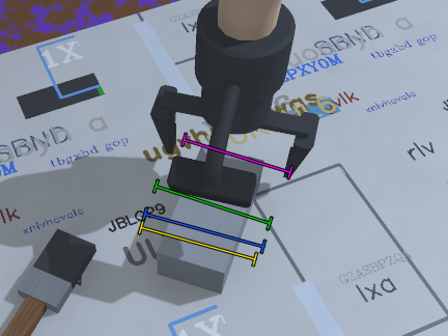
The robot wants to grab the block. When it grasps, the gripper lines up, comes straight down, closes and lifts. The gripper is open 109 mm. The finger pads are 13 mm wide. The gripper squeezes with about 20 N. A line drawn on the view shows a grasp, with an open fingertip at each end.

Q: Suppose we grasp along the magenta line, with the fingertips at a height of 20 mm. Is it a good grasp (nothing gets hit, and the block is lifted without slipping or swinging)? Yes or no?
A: No
